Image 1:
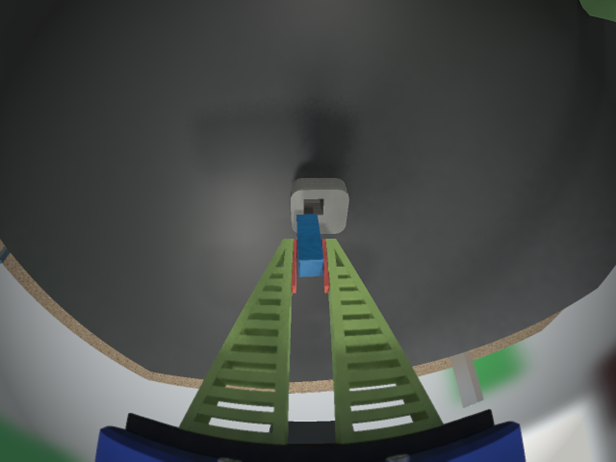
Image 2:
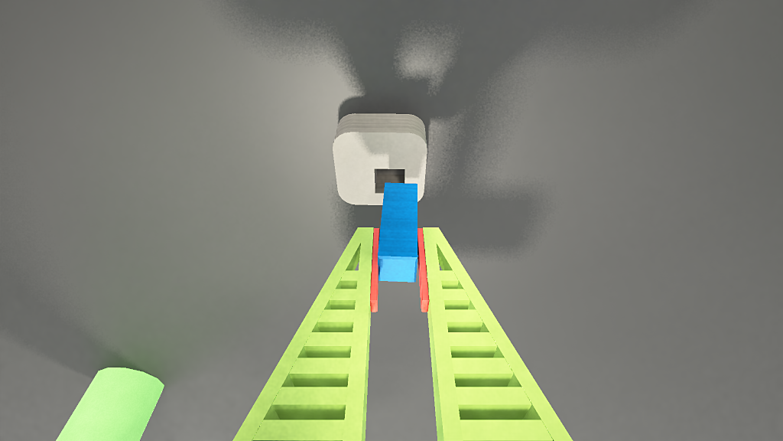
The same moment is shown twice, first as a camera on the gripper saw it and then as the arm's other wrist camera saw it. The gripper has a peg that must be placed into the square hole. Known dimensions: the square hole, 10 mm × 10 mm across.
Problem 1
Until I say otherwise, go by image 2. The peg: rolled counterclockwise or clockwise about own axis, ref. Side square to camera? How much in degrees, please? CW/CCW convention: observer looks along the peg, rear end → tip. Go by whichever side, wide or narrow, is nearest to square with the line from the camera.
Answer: Counterclockwise, 1°
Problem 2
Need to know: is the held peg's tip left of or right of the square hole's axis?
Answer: Right
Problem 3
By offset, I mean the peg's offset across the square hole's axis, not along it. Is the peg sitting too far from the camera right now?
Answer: No
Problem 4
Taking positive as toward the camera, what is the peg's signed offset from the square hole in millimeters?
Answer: +2.0 mm
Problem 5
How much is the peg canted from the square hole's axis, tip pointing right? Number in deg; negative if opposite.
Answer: 2
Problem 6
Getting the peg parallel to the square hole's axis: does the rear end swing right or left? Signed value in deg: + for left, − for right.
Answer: -2
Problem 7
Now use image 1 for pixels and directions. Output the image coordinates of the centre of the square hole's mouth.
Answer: (313, 207)
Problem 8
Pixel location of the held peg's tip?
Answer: (306, 221)
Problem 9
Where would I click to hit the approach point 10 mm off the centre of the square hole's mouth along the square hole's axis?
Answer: (314, 219)
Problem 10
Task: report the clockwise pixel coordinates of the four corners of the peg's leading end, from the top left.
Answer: (297, 214), (316, 214), (315, 228), (297, 229)
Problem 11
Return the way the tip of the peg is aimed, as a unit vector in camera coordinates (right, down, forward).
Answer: [-0.05, -0.65, 0.75]
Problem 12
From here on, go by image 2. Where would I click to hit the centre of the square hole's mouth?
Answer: (389, 181)
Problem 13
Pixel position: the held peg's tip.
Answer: (400, 194)
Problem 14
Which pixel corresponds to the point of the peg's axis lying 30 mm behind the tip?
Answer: (397, 270)
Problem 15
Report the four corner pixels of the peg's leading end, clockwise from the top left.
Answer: (386, 182), (415, 183), (414, 205), (386, 204)
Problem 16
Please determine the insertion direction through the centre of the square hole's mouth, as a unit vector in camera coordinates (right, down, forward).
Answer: [0.02, -0.68, 0.73]
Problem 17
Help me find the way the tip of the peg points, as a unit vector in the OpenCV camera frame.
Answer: [0.05, -0.69, 0.72]
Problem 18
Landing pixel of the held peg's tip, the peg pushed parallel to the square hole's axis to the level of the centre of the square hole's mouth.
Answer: (400, 176)
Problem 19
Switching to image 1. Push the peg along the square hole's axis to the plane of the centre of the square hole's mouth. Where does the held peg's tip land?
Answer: (306, 210)
